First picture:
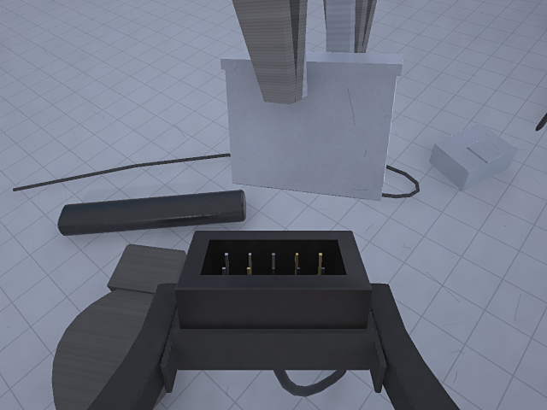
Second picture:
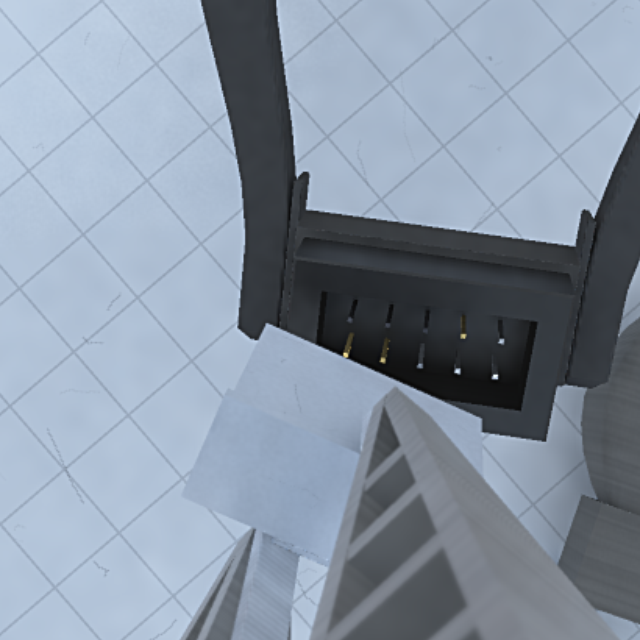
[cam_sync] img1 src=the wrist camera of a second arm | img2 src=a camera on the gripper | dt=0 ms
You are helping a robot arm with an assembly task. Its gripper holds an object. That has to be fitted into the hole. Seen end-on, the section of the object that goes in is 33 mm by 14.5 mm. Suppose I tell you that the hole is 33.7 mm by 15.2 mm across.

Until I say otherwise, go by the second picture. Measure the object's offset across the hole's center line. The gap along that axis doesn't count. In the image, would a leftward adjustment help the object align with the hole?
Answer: No
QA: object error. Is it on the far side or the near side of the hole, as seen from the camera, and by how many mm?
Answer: Far side, 4 mm
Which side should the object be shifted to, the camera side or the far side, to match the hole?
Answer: The camera side, 4 mm.
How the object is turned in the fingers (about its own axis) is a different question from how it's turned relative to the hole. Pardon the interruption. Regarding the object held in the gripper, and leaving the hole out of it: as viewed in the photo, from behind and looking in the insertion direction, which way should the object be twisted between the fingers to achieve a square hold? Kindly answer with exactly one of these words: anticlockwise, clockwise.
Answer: clockwise
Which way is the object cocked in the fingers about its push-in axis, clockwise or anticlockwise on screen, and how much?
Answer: anticlockwise, 18°
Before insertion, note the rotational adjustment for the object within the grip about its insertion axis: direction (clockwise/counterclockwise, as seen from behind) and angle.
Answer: Clockwise, 18°
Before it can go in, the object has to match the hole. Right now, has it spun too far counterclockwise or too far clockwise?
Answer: clockwise
